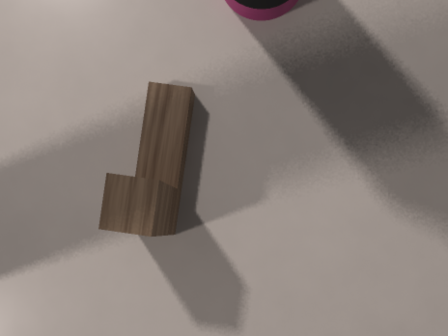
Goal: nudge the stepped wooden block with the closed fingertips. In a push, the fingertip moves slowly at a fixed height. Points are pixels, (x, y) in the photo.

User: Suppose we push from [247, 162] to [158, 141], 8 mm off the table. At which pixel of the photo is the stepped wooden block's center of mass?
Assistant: [152, 182]

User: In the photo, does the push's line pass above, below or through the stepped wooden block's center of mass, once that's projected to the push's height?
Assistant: Above it

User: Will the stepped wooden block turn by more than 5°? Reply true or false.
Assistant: true
